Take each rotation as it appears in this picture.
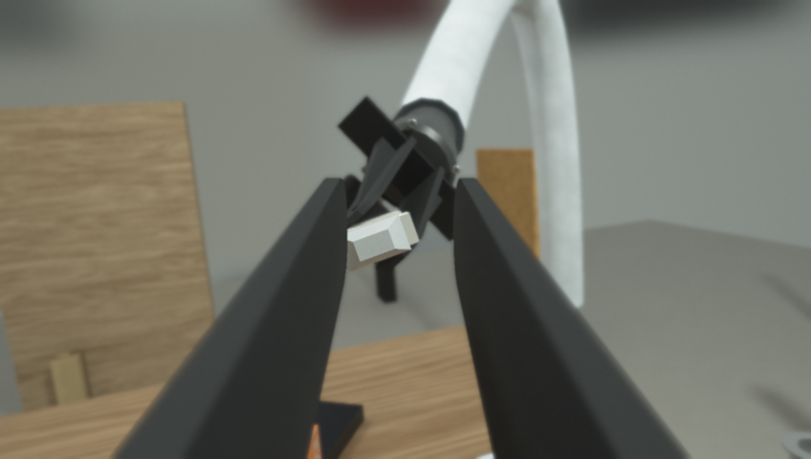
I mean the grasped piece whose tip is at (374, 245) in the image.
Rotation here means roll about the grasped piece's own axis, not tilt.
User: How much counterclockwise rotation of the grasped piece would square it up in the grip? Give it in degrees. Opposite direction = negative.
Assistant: 25
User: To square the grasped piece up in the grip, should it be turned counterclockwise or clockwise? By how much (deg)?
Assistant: Counterclockwise, 25 deg
